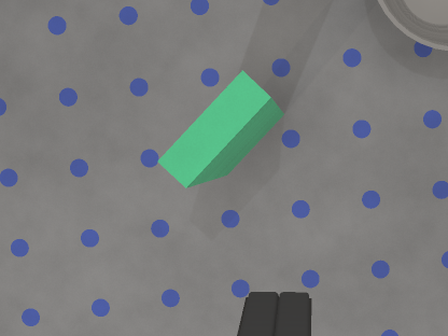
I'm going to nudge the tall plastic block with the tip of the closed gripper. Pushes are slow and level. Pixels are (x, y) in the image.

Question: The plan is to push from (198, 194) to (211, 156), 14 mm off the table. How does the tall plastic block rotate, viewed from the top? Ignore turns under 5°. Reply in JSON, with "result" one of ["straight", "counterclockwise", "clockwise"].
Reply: {"result": "clockwise"}
